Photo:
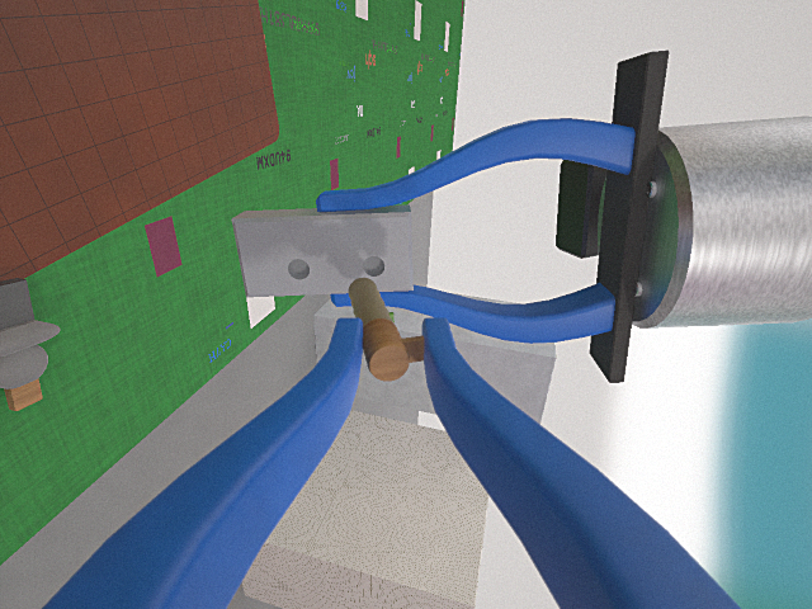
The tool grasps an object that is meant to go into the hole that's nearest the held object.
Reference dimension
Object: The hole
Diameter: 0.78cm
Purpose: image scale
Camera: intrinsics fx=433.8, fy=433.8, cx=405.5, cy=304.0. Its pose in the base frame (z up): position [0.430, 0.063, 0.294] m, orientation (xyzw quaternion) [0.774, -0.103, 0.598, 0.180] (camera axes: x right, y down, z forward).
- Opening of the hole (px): (373, 266)
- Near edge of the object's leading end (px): (362, 276)
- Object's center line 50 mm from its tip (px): (386, 355)
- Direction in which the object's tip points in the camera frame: [-0.22, -0.37, 0.91]
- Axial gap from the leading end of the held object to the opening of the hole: 11.3 mm
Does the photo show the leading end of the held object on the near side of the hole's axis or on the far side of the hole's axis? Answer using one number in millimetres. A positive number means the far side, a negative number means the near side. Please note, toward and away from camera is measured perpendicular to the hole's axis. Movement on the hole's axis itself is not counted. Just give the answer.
4.1
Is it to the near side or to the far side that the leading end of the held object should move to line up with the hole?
Near side
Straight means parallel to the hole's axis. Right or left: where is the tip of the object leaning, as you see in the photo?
left
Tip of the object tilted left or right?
Left
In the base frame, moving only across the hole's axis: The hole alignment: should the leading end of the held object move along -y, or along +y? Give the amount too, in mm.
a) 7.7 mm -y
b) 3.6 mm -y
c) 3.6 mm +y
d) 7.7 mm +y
c
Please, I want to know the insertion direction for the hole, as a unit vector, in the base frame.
[0.96, -0.02, -0.29]
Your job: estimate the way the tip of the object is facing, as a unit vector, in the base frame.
[0.89, -0.04, -0.46]
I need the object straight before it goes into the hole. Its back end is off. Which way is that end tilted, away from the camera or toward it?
Toward the camera.
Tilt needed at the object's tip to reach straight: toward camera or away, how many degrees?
Toward, 3°
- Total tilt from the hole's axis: 11 degrees
